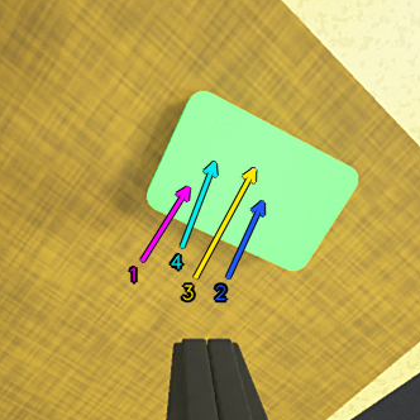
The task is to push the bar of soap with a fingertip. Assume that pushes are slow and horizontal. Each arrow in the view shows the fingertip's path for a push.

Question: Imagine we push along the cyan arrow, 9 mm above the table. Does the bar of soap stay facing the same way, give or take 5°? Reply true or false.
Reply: false
